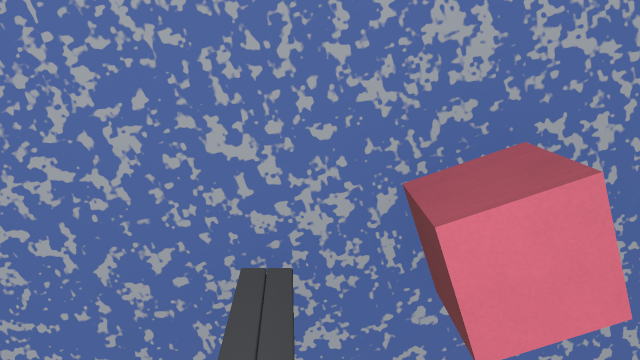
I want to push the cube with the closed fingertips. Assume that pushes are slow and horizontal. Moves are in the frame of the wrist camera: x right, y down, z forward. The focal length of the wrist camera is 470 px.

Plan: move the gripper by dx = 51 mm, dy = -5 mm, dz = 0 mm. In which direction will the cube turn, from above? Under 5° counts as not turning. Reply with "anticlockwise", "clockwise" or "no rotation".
anticlockwise

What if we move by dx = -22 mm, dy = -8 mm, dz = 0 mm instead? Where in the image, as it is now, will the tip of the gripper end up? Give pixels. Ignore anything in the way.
(178, 267)
